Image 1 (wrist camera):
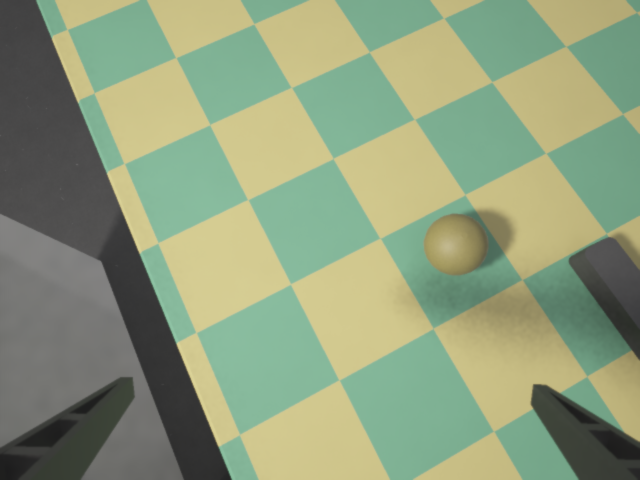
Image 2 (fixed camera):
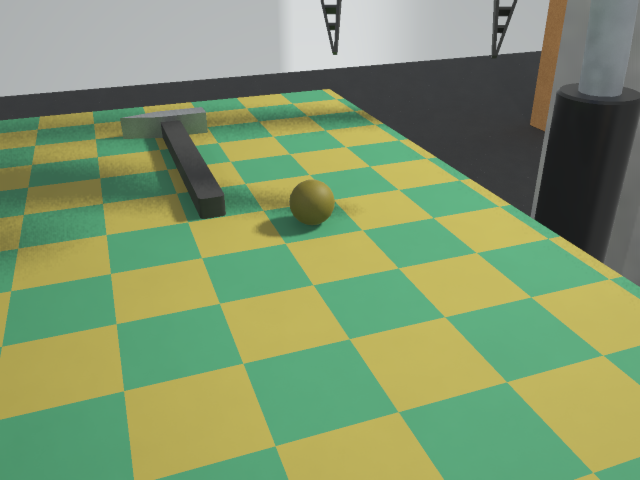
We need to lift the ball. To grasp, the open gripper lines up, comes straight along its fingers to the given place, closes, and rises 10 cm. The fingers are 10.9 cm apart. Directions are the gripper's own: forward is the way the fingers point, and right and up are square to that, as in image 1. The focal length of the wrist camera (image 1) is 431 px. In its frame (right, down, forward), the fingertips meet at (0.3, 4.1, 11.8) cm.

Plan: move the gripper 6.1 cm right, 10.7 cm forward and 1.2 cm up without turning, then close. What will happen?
It's held firmly, and lifts cleanly.
